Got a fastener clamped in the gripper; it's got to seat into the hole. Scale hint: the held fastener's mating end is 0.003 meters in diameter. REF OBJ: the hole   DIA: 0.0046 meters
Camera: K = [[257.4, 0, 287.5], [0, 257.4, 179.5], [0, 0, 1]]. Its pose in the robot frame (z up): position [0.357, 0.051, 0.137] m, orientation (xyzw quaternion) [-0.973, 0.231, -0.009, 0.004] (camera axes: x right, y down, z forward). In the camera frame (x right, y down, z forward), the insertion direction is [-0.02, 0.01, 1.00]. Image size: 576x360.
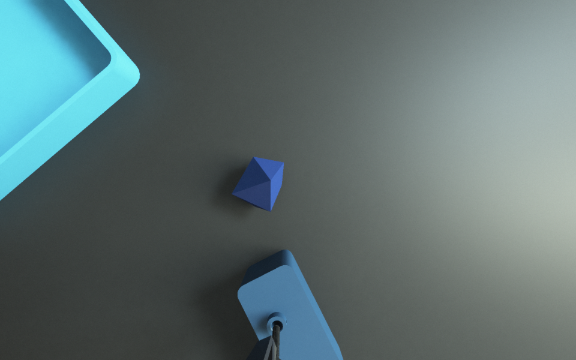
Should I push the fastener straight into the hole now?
Yes. It's lined up and straight, so push it straight in.
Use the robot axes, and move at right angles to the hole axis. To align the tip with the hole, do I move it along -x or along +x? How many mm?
0.1 mm -x
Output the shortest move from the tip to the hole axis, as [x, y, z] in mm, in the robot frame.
[-0.1, -0.4, 0.0]
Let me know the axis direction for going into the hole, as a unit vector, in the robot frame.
[0.00, 0.00, -1.00]
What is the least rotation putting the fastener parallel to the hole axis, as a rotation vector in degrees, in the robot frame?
[0, 0, 0]
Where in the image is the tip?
[276, 328]
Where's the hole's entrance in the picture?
[276, 326]
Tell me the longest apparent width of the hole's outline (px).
11
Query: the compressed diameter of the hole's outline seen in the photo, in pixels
11
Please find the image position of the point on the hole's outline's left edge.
[271, 326]
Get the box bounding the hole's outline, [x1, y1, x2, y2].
[271, 321, 282, 332]
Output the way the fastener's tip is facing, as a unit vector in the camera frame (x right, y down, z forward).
[-0.01, 0.02, 1.00]
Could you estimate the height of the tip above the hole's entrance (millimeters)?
2.2
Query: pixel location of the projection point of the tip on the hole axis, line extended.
[276, 329]
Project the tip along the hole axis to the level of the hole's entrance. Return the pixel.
[276, 325]
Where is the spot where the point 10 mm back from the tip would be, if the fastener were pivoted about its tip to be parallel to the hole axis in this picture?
[275, 344]
